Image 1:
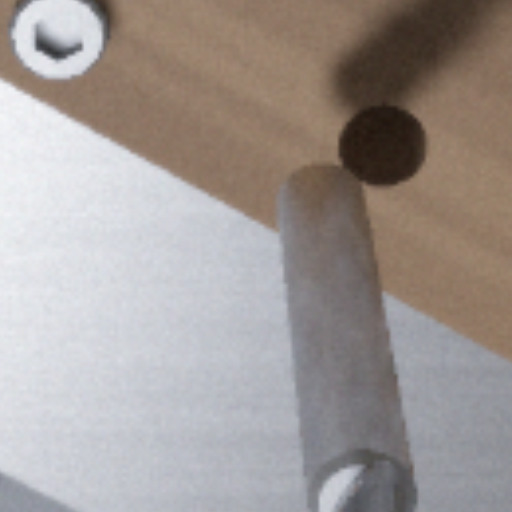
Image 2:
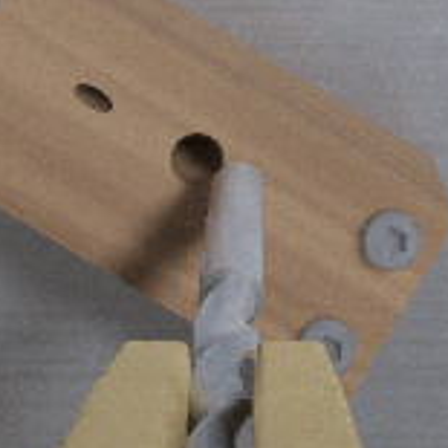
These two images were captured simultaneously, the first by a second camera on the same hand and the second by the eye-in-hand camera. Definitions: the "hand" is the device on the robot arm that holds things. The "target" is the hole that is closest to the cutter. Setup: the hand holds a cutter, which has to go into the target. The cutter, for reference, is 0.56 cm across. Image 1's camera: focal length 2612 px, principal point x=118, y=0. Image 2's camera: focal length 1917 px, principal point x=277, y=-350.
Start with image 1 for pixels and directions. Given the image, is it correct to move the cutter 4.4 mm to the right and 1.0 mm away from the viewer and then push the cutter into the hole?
Yes. It's already straight, so go ahead.

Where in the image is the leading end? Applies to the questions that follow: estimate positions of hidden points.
x=320, y=199

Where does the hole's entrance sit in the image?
x=382, y=146

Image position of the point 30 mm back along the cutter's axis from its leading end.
x=355, y=446

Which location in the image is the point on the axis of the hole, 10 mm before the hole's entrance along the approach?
x=391, y=212

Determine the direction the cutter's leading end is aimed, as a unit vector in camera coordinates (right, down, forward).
[0.01, -0.36, 0.93]

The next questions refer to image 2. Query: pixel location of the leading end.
x=237, y=187

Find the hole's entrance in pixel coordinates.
x=197, y=160

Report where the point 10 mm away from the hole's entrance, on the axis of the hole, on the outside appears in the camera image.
x=195, y=185

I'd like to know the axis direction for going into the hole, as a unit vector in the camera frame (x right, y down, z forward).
[-0.03, 0.00, 1.00]

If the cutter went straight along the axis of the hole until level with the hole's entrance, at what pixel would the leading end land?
x=237, y=164

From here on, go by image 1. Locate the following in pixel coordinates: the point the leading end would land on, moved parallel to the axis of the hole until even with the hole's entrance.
x=315, y=139

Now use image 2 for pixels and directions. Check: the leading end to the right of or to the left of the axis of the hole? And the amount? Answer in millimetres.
right, 4.5 mm

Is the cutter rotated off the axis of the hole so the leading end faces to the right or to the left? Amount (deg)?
right, 1°
